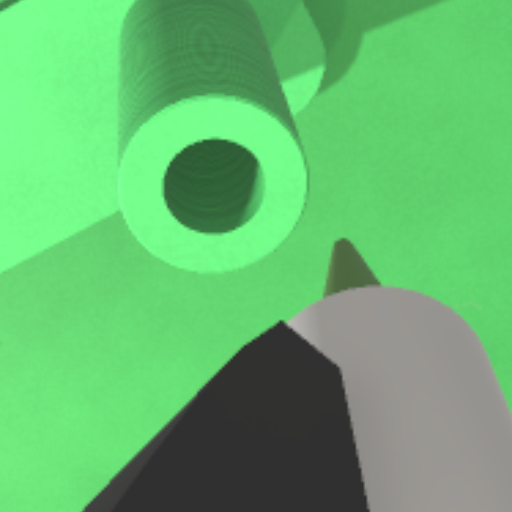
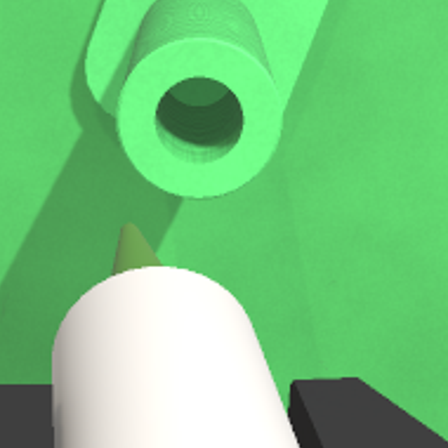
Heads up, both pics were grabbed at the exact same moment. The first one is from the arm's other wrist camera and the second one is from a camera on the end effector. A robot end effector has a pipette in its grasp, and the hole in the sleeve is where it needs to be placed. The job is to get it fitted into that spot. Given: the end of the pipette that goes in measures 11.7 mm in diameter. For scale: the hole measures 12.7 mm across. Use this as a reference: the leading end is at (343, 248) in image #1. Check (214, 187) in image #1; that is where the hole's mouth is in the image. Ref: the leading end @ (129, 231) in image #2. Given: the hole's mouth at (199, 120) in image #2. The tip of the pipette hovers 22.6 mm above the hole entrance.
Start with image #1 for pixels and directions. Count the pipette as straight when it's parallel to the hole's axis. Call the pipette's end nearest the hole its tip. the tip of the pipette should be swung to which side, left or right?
left
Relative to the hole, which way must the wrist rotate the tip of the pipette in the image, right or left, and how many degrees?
Left, 3 degrees
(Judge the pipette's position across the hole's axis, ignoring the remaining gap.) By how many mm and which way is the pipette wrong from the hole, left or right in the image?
12.7 mm right
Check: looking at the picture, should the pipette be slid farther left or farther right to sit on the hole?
Farther left
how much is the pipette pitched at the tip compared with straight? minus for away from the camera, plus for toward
-6°
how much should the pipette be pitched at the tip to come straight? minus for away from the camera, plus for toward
+6°
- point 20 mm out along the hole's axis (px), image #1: (225, 254)
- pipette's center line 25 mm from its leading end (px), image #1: (361, 335)
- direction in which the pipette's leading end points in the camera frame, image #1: [0.00, -0.18, 0.98]
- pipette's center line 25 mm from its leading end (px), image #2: (144, 308)
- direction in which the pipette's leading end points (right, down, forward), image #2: [0.00, -0.18, 0.98]
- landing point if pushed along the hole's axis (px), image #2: (137, 182)
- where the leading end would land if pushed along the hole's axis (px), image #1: (317, 174)
